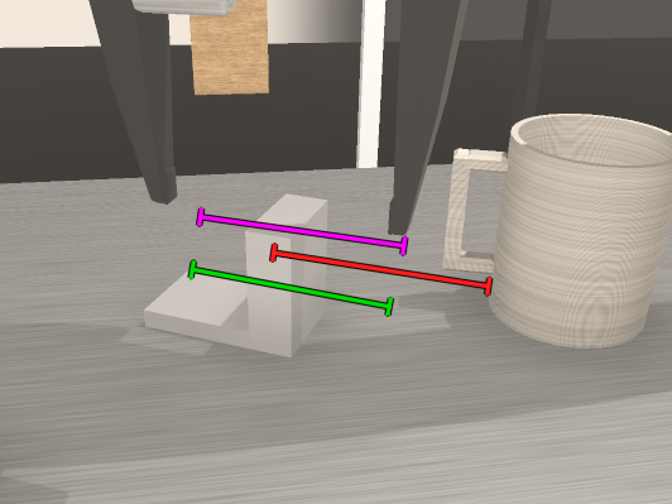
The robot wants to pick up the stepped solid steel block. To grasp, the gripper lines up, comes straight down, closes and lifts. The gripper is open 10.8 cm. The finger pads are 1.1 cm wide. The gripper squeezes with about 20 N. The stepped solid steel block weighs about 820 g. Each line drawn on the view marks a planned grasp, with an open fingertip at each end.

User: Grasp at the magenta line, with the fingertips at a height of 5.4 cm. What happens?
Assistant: It's held firmly, and lifts cleanly.
